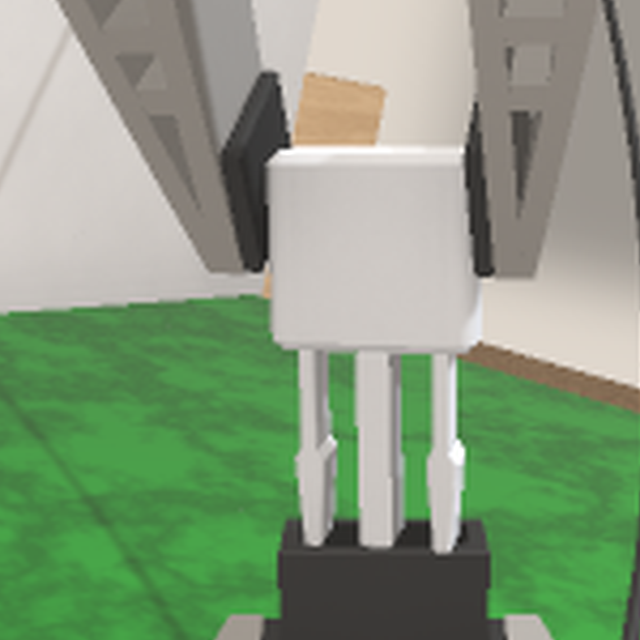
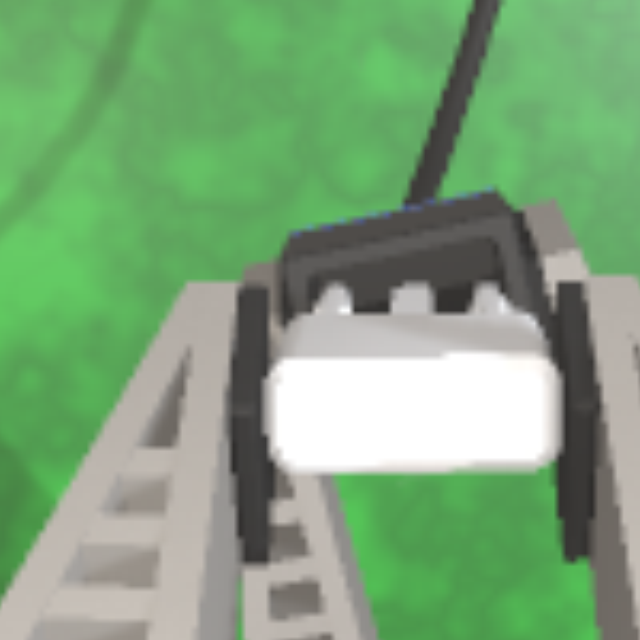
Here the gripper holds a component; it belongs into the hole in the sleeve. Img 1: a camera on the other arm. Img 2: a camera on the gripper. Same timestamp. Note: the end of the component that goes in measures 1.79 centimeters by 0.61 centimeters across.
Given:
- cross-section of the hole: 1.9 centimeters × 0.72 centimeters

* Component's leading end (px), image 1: x=382, y=538
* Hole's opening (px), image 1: x=384, y=534
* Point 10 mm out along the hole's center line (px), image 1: x=384, y=449
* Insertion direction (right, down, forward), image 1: [0.00, 1.00, 0.07]
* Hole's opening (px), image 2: x=407, y=290
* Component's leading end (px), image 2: x=411, y=316
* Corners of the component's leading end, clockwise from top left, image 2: x=327, y=286, x=495, y=283, x=495, y=344, x=328, y=347
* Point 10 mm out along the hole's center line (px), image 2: x=409, y=304
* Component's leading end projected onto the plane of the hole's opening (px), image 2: x=411, y=315
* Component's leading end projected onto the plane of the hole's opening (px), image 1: x=382, y=541
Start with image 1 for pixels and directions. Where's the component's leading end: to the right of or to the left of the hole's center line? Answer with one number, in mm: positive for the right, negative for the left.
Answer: 0
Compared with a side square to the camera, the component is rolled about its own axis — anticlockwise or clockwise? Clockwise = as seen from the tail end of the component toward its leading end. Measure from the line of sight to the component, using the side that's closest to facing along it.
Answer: Clockwise
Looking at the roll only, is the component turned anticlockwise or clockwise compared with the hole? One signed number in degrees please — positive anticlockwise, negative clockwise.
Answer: -12
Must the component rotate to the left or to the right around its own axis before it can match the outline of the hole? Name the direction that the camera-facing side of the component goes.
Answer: Right
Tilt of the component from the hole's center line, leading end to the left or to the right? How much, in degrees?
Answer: 1° right
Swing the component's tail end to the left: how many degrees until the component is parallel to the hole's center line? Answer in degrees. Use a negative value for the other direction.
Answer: -1
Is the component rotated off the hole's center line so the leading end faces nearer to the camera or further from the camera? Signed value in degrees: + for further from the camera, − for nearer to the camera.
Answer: 2
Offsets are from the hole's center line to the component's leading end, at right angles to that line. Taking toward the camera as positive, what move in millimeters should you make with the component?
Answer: -3 mm
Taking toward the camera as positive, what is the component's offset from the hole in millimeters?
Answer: 3 mm
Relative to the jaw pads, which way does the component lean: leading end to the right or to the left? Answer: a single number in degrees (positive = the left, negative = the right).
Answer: 0
